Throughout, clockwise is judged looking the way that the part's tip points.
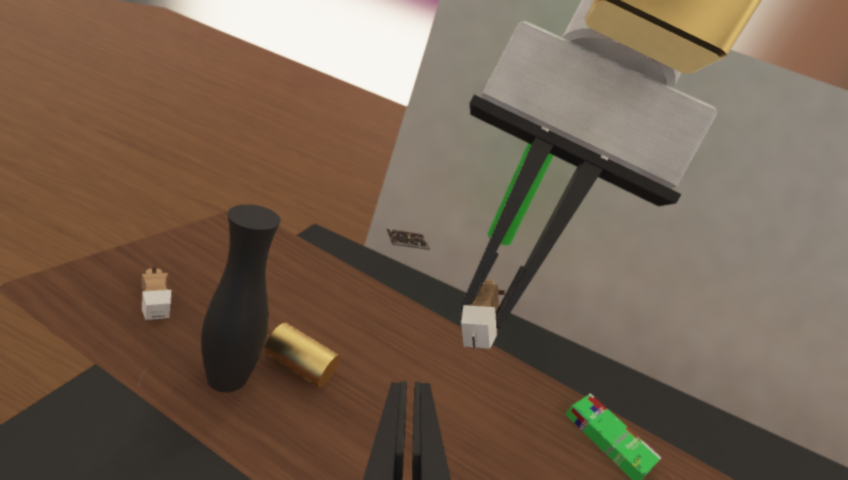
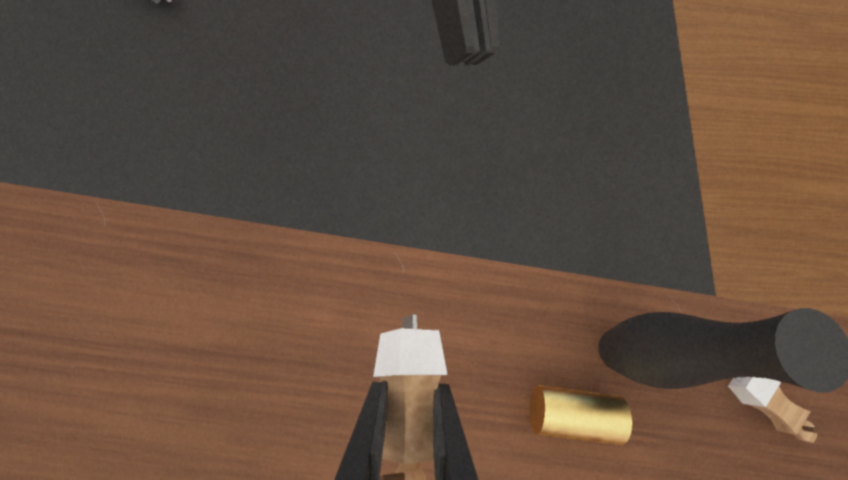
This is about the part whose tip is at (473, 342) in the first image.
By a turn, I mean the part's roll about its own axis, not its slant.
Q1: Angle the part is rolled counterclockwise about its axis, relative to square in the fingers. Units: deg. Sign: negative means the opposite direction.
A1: -29
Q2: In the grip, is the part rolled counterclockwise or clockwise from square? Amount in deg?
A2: 29° clockwise
